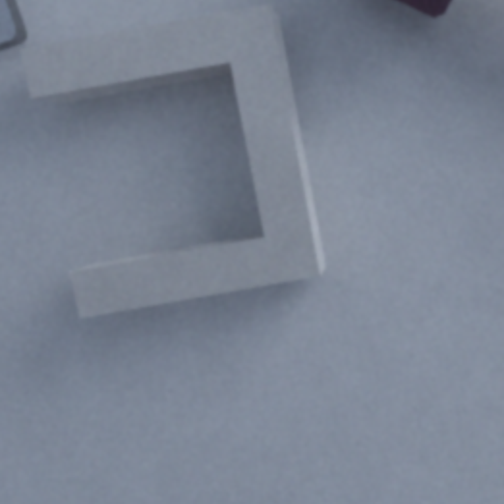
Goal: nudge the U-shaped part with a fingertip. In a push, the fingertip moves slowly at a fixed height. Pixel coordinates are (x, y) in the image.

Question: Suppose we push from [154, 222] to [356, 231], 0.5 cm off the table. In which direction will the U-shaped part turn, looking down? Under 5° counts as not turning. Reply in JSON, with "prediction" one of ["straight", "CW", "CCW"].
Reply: {"prediction": "CCW"}
